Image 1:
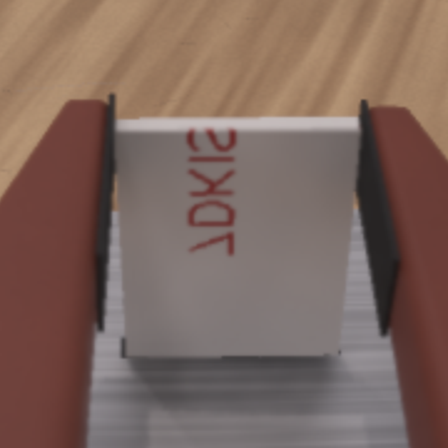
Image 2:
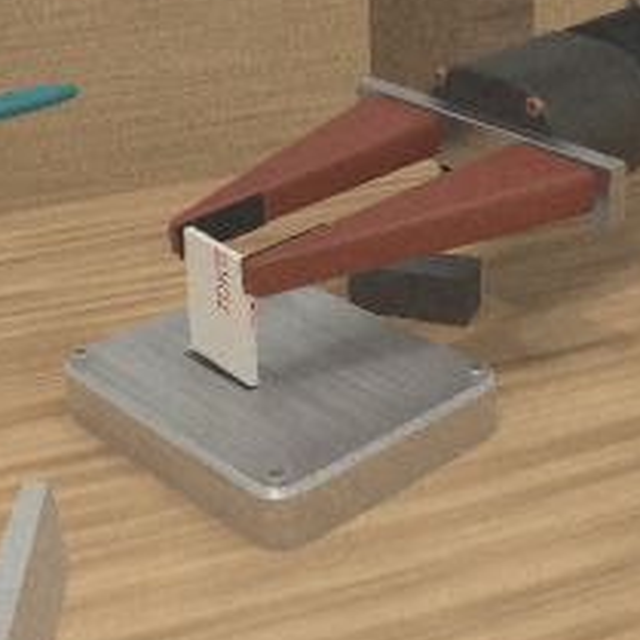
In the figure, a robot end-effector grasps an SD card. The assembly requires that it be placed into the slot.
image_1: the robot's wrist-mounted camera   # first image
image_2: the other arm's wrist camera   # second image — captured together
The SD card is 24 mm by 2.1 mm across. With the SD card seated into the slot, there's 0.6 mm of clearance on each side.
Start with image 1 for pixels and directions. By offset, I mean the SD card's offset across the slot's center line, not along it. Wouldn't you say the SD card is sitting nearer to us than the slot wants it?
Yes

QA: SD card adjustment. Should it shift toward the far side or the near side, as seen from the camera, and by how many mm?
Far side, 1.3 mm

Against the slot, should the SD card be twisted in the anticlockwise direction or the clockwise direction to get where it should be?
anticlockwise

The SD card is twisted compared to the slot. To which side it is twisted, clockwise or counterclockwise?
Clockwise

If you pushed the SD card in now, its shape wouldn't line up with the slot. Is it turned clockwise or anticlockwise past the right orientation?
It's turned clockwise past it.

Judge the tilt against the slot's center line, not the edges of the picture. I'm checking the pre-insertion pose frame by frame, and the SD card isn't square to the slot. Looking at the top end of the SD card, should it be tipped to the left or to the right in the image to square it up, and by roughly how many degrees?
To the right, about 2.4°

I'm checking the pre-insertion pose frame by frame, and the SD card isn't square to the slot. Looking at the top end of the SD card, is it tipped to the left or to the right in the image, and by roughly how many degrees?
To the left, about 2.4°

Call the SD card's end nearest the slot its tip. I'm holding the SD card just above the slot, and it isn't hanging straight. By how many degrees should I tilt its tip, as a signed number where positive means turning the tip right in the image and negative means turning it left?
-2.4°
